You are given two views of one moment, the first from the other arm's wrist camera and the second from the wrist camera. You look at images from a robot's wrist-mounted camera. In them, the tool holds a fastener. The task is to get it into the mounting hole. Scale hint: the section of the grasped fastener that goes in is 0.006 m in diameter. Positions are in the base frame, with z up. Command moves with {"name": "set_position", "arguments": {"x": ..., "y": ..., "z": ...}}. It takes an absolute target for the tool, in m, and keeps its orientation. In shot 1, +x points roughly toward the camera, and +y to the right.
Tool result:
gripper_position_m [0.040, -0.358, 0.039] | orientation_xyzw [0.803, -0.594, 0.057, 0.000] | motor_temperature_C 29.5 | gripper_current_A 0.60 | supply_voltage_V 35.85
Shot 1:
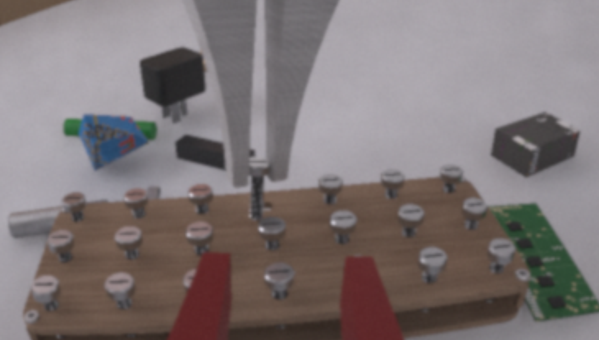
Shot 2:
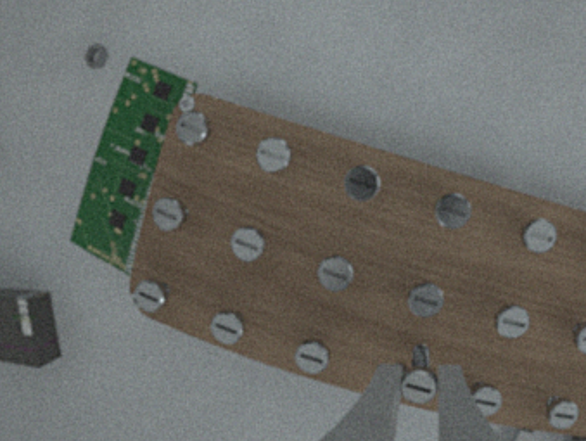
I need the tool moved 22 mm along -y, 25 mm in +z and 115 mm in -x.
{"name": "set_position", "arguments": {"x": -0.075, "y": -0.380, "z": 0.064}}
